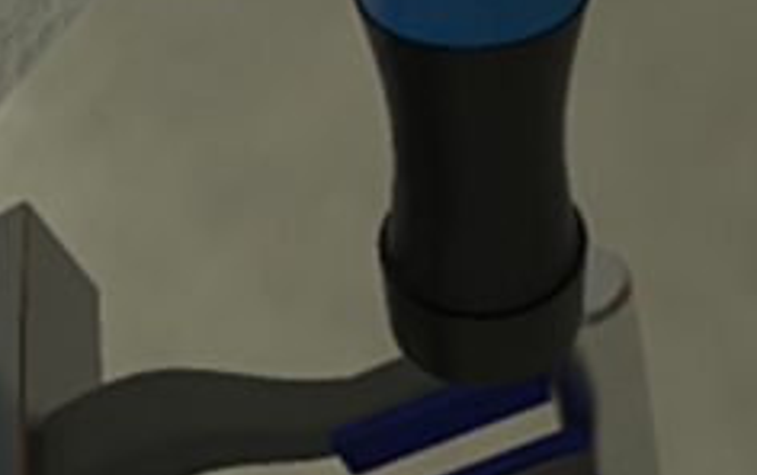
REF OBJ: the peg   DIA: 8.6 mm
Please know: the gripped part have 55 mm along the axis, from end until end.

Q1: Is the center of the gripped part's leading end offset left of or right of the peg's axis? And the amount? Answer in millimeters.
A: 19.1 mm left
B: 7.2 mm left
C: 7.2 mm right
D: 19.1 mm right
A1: B
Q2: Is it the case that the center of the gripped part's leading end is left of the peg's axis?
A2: yes
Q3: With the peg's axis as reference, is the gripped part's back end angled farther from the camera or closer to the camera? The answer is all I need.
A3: closer
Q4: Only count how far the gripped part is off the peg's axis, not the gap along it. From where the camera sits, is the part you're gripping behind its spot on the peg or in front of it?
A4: In front
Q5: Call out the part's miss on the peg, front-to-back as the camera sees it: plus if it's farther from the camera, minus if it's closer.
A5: -2.0 mm
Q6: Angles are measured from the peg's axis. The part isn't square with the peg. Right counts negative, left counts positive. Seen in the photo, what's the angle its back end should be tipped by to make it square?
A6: 10°
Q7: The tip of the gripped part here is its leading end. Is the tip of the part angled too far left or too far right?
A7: Too far left
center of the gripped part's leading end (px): (485, 310)
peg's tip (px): (576, 280)
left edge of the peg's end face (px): (530, 292)
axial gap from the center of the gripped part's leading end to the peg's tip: 1.4 mm
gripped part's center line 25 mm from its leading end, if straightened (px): (399, 44)
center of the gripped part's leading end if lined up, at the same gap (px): (573, 267)
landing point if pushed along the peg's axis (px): (489, 322)
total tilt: 11 deg
